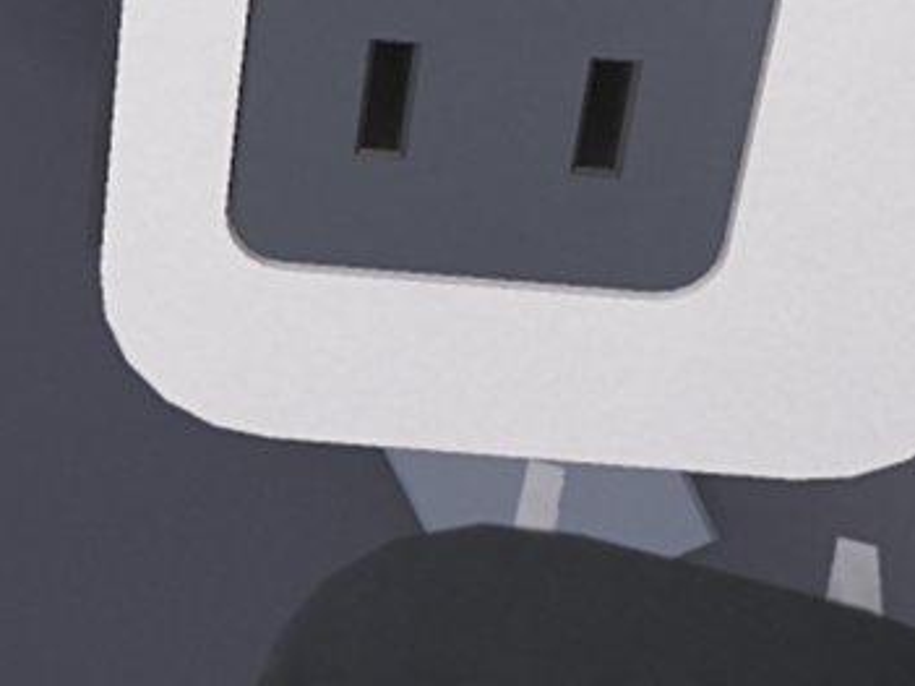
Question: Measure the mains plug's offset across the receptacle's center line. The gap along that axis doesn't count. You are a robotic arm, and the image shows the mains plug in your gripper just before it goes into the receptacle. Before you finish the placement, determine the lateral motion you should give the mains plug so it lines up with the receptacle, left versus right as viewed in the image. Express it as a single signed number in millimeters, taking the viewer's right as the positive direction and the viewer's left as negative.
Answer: -3 mm
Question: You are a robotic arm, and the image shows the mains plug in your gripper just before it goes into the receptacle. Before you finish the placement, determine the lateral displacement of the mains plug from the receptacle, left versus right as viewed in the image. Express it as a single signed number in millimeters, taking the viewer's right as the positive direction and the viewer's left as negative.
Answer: +3 mm
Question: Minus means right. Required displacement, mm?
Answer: 3 mm
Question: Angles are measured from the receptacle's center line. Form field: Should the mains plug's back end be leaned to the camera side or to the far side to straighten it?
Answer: The back end should be leaned 13.1° to the far side.
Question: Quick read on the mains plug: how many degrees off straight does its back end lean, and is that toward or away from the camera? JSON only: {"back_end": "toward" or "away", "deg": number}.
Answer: {"back_end": "toward", "deg": 13.1}
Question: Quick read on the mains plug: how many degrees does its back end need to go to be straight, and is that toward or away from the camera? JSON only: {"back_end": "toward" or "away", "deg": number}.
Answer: {"back_end": "away", "deg": 13.1}
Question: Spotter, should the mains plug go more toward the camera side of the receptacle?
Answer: Yes
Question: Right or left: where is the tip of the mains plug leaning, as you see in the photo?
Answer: right
